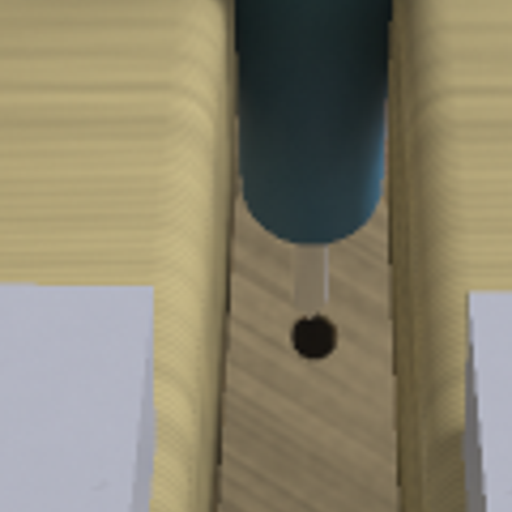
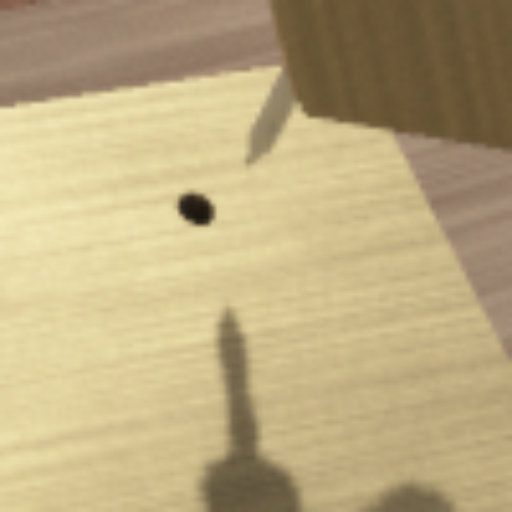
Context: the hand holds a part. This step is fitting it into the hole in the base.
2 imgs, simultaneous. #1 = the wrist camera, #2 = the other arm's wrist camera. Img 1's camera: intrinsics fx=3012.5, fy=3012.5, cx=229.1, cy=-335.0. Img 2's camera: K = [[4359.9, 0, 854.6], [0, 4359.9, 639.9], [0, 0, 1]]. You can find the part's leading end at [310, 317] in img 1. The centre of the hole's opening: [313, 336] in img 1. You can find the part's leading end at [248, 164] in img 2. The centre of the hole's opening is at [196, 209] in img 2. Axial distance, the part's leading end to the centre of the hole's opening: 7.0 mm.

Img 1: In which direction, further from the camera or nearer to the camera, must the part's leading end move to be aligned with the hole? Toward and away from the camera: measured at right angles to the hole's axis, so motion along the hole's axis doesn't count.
Further
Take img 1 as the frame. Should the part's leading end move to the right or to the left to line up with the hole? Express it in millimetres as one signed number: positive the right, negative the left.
0.2
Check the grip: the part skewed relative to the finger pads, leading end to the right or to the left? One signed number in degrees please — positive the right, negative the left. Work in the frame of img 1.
0.0
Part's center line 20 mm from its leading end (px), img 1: [311, 148]
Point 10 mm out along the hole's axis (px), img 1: [314, 261]
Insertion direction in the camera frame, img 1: [0.02, 0.57, 0.82]
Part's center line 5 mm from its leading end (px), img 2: [272, 119]
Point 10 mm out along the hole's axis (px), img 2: [241, 120]
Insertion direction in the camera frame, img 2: [-0.41, 0.51, 0.76]
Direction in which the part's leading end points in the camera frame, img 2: [-0.41, 0.51, 0.76]
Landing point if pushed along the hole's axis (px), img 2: [216, 226]
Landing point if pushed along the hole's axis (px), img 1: [309, 368]
